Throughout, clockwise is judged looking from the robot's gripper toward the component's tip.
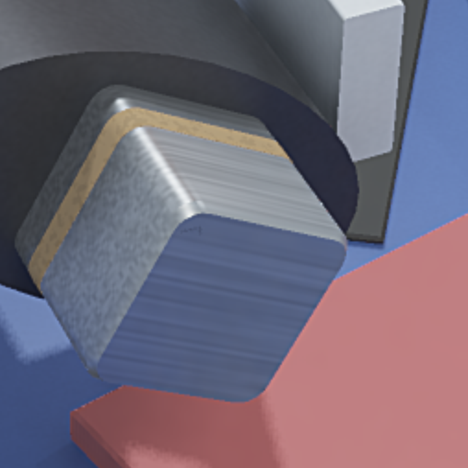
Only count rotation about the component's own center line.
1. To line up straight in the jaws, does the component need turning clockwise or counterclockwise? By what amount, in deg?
Clockwise, 31°
